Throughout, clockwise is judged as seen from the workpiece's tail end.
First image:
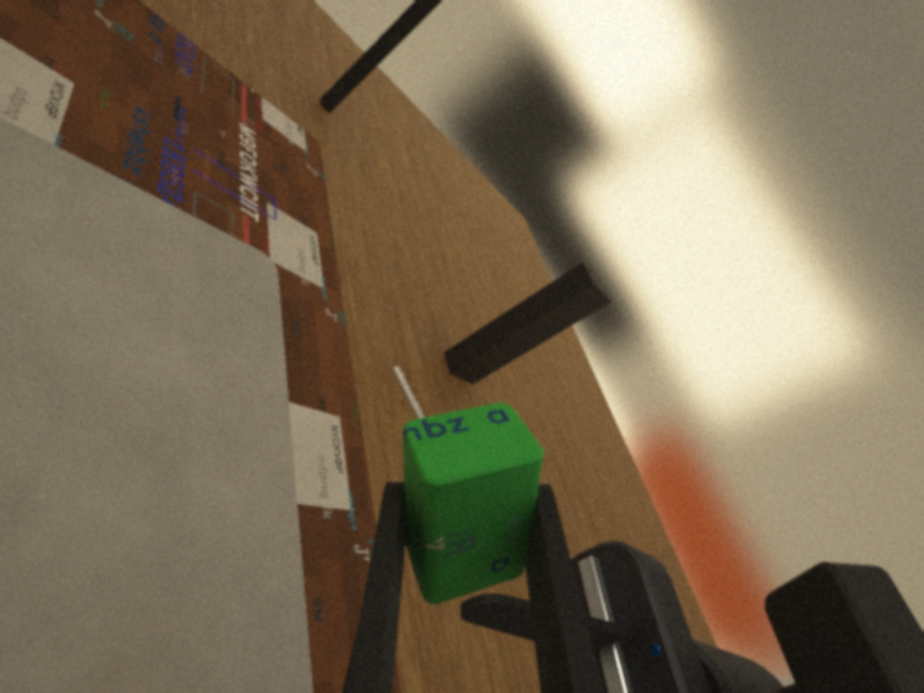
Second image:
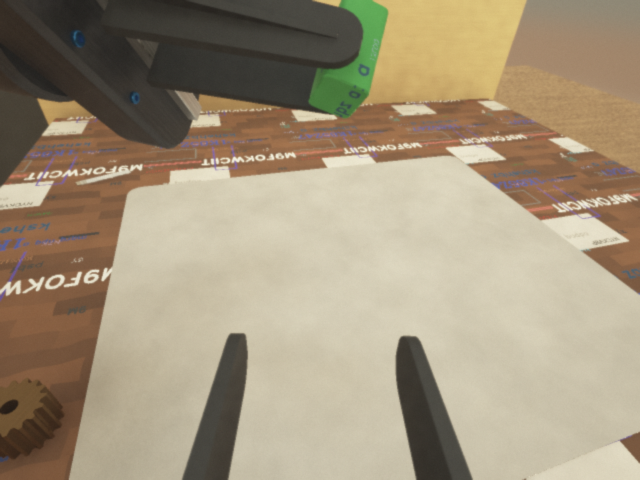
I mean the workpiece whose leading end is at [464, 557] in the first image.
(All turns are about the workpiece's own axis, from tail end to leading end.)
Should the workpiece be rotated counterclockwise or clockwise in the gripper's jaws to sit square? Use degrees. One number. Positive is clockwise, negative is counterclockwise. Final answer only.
20

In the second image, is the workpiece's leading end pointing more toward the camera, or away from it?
Toward

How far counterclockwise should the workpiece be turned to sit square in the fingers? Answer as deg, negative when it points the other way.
-20
